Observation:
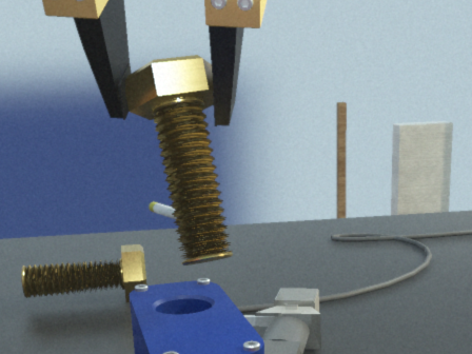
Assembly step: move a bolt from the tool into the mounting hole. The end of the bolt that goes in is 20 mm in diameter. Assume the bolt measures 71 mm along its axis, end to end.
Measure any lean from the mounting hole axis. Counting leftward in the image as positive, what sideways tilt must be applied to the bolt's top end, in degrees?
-7°

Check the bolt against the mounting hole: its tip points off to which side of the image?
Right

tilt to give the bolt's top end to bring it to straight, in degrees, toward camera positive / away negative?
+17°

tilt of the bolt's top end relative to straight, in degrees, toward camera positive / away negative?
-17°

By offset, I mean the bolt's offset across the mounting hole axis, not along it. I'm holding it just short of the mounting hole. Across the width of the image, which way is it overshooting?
To the right.

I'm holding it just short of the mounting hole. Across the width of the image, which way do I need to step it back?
To the left.

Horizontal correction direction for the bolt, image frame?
left
